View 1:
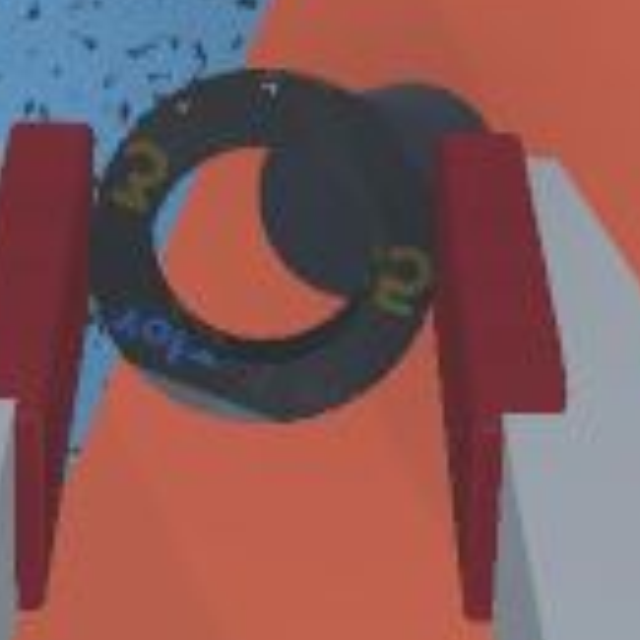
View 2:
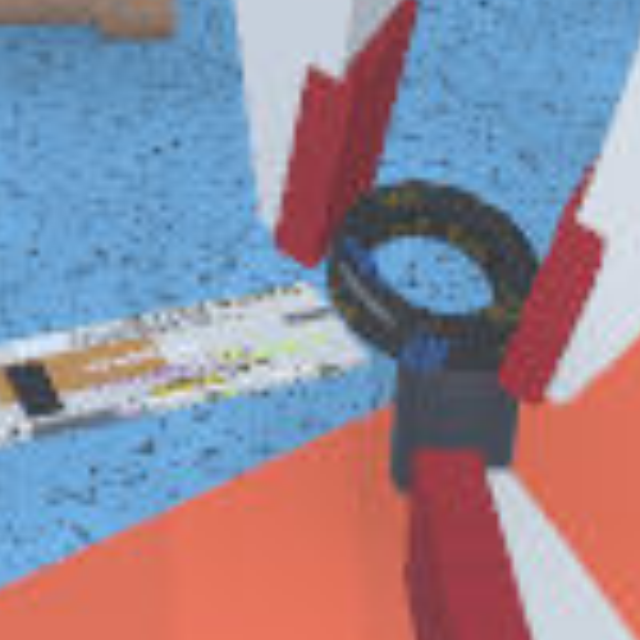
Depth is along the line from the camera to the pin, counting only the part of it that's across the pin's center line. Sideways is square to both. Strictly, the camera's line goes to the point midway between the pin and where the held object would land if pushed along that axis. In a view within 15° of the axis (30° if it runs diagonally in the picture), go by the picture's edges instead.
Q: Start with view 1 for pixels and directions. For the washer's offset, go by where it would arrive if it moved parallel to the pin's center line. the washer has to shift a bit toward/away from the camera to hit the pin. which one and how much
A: toward, 4.9 mm
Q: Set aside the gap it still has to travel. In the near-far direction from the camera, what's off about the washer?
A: It's too far from the camera.
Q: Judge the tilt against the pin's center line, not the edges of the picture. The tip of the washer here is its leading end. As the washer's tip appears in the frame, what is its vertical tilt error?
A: Tip tilted up
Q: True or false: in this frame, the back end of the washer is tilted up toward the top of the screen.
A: False
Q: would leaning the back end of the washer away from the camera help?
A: yes
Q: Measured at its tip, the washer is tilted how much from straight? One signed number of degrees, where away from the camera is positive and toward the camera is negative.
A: +13°
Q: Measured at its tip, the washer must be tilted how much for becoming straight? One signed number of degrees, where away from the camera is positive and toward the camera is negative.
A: -13°
